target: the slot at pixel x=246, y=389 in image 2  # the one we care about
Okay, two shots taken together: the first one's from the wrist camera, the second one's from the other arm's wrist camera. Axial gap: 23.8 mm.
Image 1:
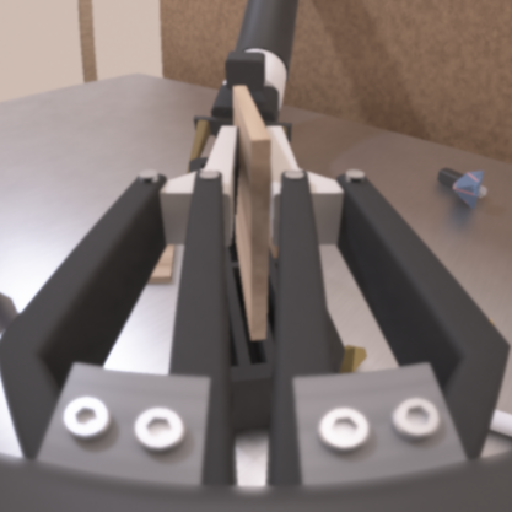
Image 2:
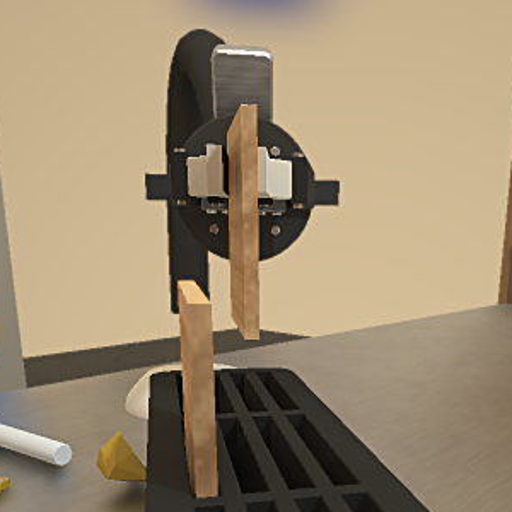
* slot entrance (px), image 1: [247, 309]
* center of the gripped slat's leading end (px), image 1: [248, 282]
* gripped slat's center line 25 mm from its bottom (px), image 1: [248, 233]
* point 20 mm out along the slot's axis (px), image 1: [247, 277]
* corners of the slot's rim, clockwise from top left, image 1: [232, 267], [244, 266], [267, 362], [250, 364]
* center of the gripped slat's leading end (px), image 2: [243, 327]
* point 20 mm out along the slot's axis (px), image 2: [245, 339]
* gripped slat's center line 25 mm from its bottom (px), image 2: [242, 262]
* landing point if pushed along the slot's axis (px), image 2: [244, 385]
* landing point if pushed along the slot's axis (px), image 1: [248, 320]

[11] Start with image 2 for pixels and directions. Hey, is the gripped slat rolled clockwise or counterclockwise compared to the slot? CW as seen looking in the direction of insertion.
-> clockwise

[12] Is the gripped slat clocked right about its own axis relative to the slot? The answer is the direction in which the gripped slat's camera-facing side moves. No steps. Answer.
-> no

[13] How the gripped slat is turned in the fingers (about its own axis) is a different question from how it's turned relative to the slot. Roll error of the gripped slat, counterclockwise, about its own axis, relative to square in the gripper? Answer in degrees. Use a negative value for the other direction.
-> 6.7

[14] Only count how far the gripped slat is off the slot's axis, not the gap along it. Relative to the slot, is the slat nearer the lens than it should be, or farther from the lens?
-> Farther
